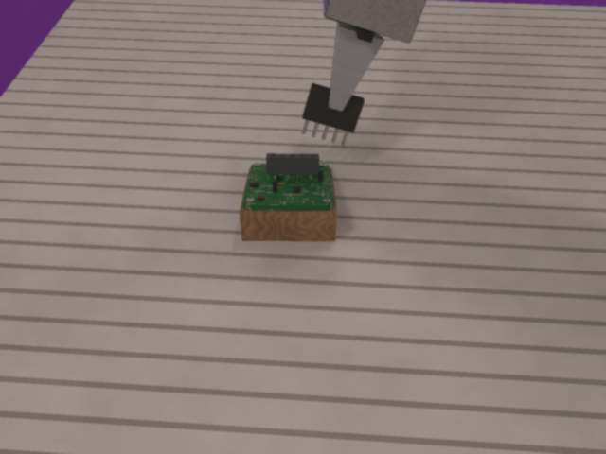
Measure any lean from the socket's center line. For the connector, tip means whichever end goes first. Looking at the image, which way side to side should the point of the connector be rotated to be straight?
Right

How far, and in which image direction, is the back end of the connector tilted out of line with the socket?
16° to the right

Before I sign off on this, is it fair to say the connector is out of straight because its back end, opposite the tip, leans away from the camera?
No

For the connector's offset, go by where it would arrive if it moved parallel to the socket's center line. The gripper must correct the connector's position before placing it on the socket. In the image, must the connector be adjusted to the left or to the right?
To the left

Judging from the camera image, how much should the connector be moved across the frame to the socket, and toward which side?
23.6 mm toward the left

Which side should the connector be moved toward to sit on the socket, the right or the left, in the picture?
left
